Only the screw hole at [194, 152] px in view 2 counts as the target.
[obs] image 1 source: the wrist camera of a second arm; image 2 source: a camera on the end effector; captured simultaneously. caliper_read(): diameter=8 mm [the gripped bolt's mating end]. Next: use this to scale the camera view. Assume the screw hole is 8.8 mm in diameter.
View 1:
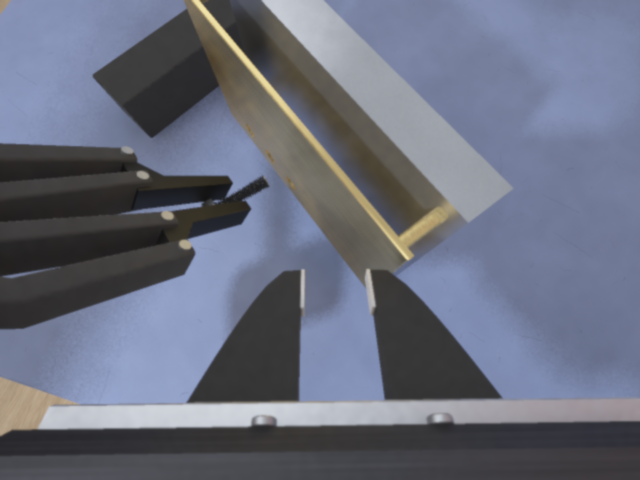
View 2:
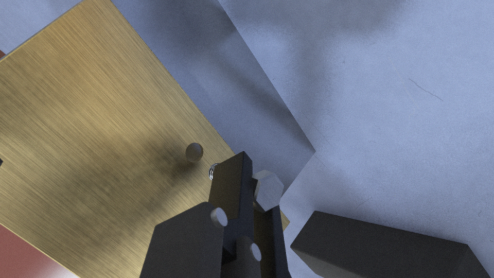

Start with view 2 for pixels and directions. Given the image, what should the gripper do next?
Tilt the gripped bolt's rear end 2 degrees toward the top of the picture, pivoting on its tip. Shift the gripped bolt 5 mm toward the top of the picture and 7 mm toward the viewer. Then slide it straight in.
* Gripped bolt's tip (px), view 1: (266, 180)
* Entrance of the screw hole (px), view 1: (291, 183)
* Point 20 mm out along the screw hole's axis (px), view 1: (260, 203)
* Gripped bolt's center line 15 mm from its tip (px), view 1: (242, 194)
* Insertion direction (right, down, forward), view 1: [0.81, -0.57, 0.16]
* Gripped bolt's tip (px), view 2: (215, 171)
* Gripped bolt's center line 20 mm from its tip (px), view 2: (243, 182)
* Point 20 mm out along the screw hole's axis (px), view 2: (217, 158)
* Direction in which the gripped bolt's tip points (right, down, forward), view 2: [-0.59, -0.13, 0.79]
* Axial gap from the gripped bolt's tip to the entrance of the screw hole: 10 mm
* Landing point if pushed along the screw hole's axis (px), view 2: (203, 168)
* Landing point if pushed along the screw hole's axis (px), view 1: (281, 170)
